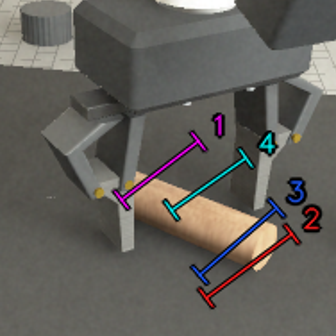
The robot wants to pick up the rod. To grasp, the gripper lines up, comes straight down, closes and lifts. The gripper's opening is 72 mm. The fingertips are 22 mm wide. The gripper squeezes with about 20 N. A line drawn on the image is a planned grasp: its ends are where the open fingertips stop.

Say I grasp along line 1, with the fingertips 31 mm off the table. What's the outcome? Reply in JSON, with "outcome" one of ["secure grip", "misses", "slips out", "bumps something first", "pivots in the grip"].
{"outcome": "misses"}
